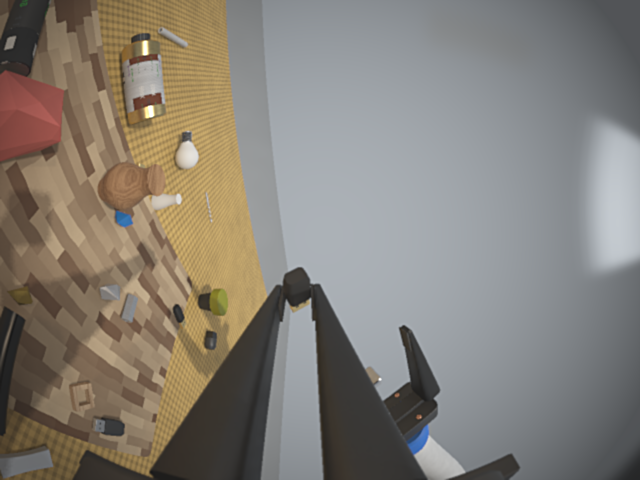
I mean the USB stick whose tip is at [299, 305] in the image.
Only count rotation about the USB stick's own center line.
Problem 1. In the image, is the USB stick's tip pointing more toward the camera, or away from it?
Away
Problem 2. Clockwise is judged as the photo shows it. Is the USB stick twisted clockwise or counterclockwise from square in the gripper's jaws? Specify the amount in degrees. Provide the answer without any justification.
Counterclockwise, 29°
